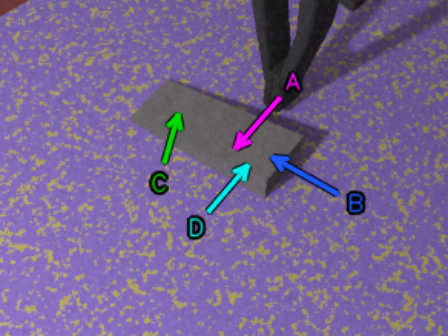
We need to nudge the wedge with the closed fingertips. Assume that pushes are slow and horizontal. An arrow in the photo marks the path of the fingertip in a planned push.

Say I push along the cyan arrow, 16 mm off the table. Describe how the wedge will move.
It slides, and turns counterclockwise by about 15° (seen from above).
